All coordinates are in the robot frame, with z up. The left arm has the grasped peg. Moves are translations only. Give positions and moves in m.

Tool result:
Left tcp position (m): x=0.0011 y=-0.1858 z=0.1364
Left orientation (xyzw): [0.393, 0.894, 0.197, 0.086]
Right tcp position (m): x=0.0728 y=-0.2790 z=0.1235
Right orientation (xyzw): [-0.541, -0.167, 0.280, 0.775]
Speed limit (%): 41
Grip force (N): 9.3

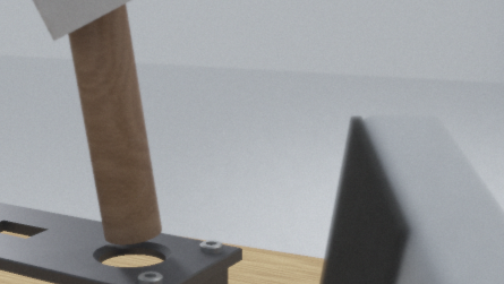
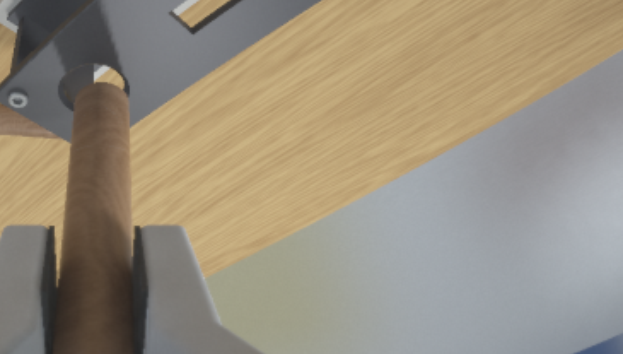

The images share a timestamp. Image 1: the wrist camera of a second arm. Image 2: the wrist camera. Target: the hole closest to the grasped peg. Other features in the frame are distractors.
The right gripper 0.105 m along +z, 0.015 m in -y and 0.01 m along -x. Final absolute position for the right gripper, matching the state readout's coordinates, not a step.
x=0.0628 y=-0.2940 z=0.2285
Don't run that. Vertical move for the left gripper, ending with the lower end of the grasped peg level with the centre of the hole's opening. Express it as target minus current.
x=0.0000 y=0.0000 z=-0.0045
